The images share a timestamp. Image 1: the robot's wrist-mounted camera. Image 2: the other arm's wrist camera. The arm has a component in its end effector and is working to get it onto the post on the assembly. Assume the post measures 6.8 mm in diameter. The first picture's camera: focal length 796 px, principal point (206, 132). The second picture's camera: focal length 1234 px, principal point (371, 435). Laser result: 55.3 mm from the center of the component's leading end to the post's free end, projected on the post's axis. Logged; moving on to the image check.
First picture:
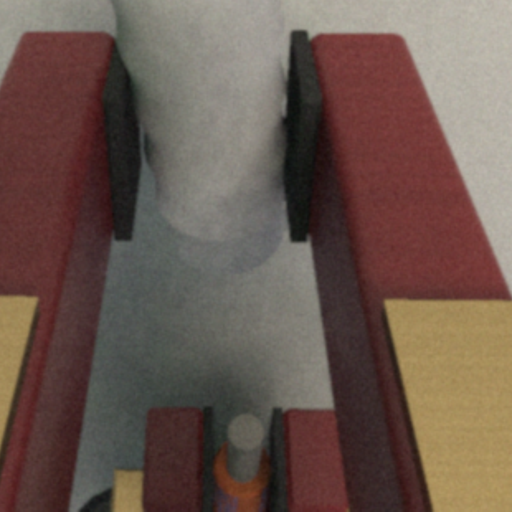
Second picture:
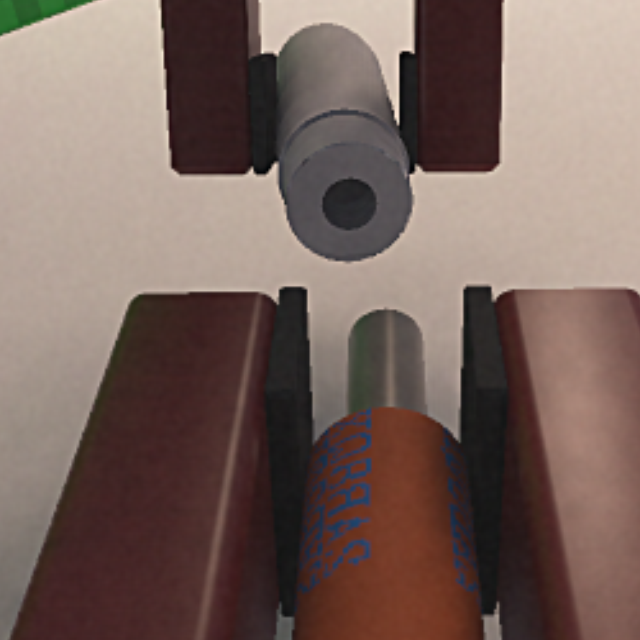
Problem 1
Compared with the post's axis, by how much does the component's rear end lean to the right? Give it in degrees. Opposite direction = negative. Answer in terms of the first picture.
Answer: -5
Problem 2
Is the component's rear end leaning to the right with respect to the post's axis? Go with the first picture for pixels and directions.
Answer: No
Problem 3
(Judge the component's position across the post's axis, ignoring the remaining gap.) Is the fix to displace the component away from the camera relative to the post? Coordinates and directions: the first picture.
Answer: No
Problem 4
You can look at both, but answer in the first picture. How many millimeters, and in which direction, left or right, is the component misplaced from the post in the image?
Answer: 5.5 mm, left
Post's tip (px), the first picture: (246, 431)
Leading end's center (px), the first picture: (227, 225)
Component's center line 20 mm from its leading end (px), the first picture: (215, 139)
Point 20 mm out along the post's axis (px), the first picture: (250, 390)
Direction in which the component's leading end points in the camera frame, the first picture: [0.10, 0.64, 0.76]
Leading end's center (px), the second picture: (349, 204)
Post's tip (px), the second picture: (385, 342)
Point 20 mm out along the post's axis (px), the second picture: (384, 247)
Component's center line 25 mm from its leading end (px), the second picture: (336, 136)
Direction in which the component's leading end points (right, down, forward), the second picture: [0.09, 0.56, -0.82]
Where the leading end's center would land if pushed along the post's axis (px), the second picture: (337, 437)
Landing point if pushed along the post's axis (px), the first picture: (221, 379)
